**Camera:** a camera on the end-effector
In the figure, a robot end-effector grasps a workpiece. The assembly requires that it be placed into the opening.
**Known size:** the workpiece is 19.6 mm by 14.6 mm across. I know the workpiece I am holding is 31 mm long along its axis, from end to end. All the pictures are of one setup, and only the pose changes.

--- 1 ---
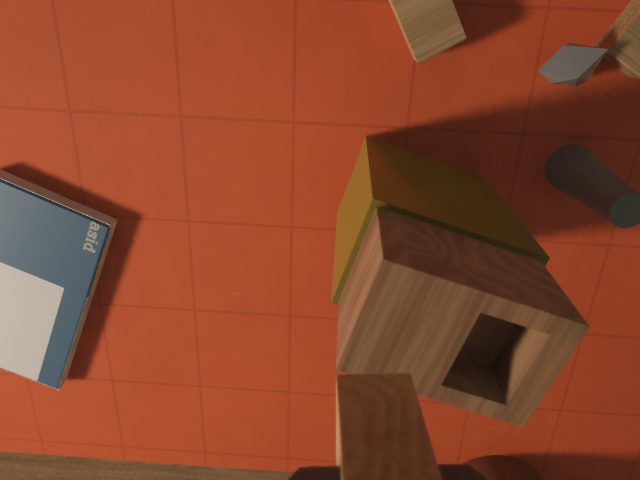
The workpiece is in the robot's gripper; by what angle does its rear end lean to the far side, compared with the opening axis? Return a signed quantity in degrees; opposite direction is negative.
-3
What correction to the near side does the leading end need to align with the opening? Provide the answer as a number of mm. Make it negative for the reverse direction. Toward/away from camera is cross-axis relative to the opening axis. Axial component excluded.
-13.6
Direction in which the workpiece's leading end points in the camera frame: [-0.01, -0.34, 0.94]

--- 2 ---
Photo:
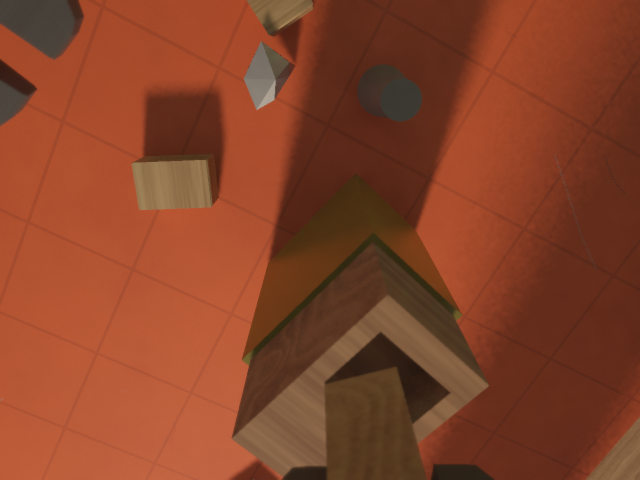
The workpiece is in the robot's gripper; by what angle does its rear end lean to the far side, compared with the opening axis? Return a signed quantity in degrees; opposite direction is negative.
1
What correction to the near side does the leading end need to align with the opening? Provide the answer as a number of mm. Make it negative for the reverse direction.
-5.0
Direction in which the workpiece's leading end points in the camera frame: [-0.01, -0.34, 0.94]

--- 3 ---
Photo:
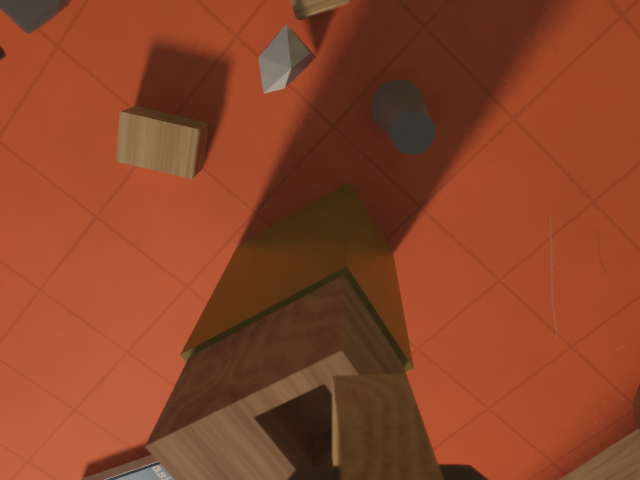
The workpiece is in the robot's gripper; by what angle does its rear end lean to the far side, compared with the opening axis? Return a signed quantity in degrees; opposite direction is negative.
-3
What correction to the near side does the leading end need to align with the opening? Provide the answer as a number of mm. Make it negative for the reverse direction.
-11.8
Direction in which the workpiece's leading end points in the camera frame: [-0.05, -0.32, 0.94]

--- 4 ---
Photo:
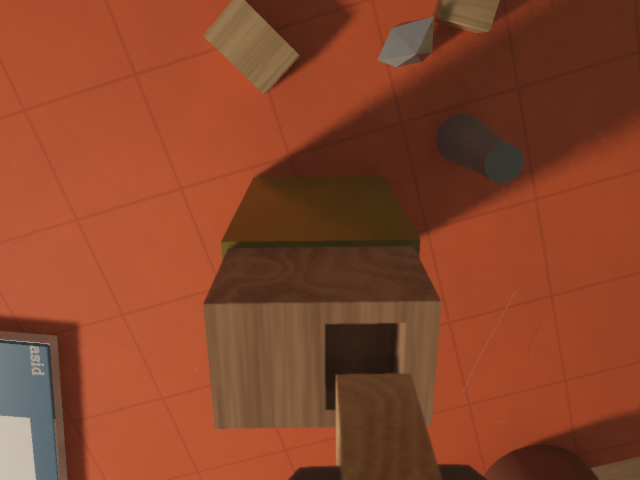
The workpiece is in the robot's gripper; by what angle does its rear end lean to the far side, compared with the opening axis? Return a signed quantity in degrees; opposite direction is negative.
0
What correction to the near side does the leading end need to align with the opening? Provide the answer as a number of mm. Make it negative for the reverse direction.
0.0
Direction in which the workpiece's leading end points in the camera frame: [-0.01, -0.34, 0.94]

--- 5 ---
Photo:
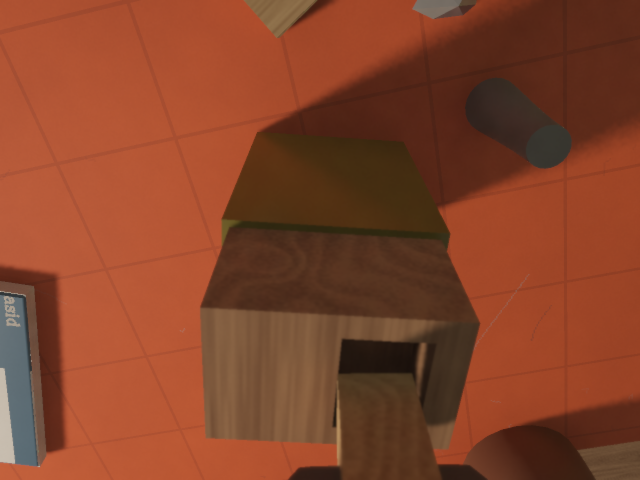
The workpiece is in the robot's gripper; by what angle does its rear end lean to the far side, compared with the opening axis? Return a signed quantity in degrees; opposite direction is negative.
-7
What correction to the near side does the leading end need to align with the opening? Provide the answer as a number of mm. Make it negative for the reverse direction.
4.5
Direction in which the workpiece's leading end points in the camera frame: [0.00, -0.34, 0.94]

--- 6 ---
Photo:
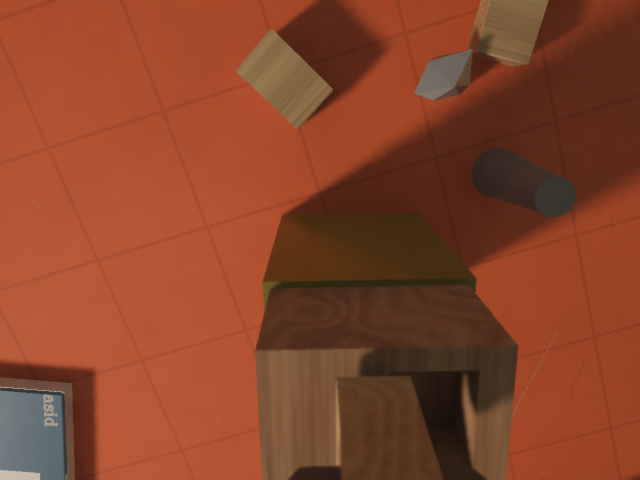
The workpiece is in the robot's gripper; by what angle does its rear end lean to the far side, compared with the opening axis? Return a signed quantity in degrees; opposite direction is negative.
1
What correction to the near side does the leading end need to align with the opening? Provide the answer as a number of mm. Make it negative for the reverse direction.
-5.7
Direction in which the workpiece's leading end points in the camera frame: [-0.01, -0.29, 0.96]

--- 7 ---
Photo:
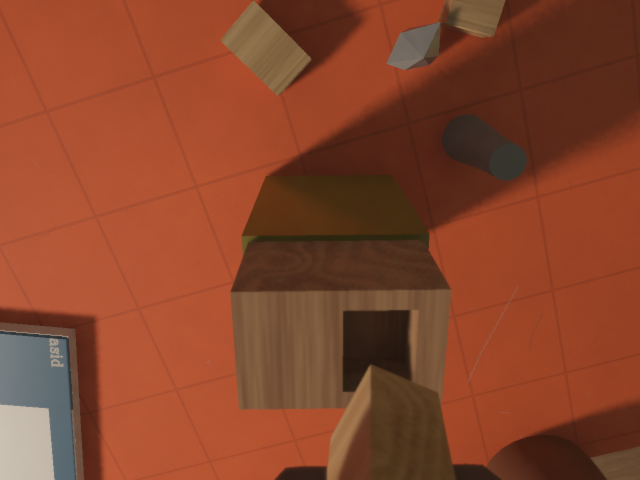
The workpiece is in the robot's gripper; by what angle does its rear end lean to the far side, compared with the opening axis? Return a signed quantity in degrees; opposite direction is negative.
-1
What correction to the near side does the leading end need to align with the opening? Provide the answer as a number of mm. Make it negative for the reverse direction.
-1.8
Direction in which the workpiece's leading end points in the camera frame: [0.09, -0.34, 0.94]

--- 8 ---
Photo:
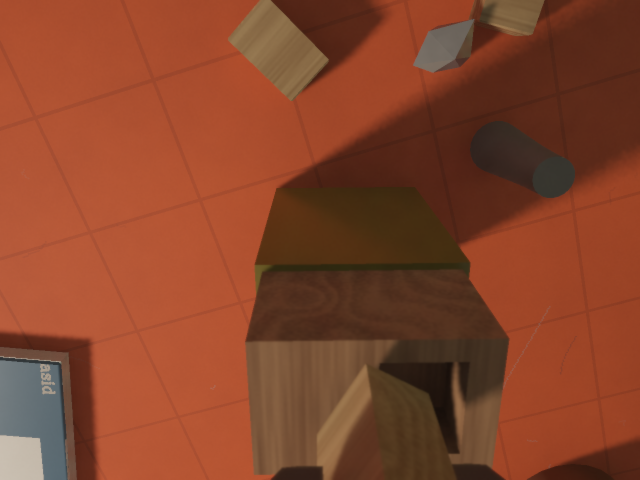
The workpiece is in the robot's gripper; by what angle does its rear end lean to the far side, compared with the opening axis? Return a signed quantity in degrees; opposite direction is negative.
0
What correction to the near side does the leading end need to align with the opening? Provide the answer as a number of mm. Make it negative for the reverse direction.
-4.5
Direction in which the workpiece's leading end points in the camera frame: [-0.01, -0.34, 0.94]
